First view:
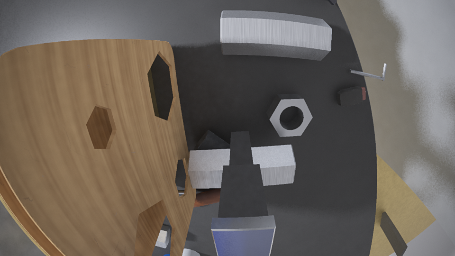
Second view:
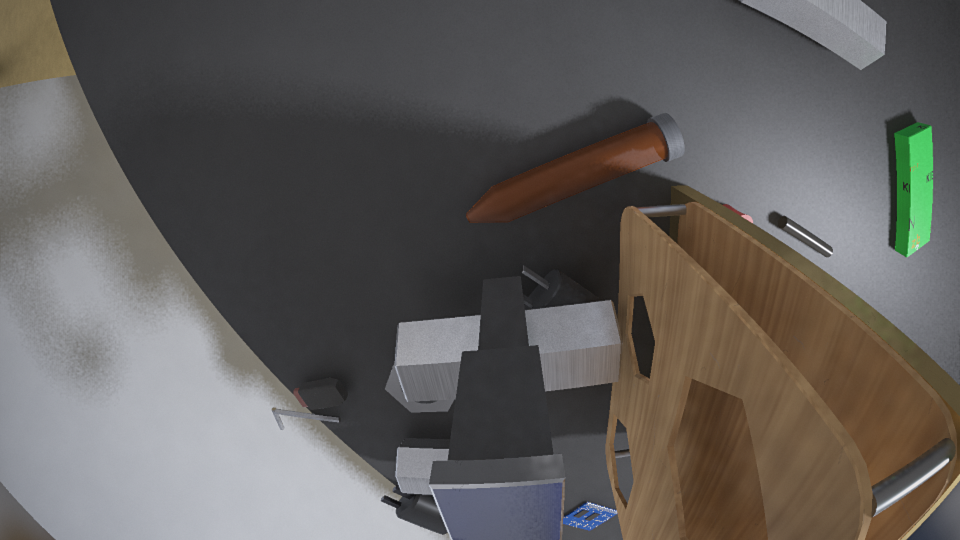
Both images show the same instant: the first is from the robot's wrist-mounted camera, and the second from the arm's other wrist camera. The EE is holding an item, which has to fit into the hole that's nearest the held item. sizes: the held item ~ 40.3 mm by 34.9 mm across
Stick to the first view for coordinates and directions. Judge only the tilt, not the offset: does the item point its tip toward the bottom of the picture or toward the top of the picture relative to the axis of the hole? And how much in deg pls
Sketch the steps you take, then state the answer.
Tip at [192, 168]
50 mm back along its center line: [245, 166]
If it were straight, that would be at [245, 167]
The difference has a component of 0.6 px toward the top of the picture
At about 1.07 px/mm, that's 0.6 / 1.07 = 0.6 mm
Its tail end leans asin(0.6 / 50) = 1° that way, so its tip points toward the bottom of the picture
=> down, 1 degree
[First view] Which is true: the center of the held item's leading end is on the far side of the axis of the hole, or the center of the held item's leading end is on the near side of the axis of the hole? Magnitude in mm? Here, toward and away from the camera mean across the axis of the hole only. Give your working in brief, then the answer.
The first view: tip at [192, 168], hole at [182, 177]
The second view: tip at [612, 339], hole at [638, 337]
Let g be the gap along the axis, d the offset away from the first view's camera, and s the offset downward in the first view
s ≈ -9.0 mm
In the first view it looks 10.0 mm out along the axis: 0.95 g + 0.31 d + 0.01 s = 10.0
In the second view it looks -0.8 mm across the axis (down is positive): -0.96 d - 0.28 s = -0.8
Solving: g = 9.5 mm, d = 3.5 mm
=> far side, 3.5 mm
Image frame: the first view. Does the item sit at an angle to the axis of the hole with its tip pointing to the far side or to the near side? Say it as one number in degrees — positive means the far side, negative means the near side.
+1
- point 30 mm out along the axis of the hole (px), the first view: [213, 177]
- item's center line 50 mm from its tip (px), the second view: [501, 352]
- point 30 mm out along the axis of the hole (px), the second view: [570, 345]
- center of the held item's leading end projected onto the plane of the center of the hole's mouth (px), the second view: [632, 336]
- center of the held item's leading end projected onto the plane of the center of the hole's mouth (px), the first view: [183, 168]
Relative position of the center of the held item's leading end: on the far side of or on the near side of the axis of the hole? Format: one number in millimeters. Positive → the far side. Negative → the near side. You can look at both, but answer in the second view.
+9.6
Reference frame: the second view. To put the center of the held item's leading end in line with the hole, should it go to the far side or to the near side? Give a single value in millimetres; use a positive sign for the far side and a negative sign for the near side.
-9.6
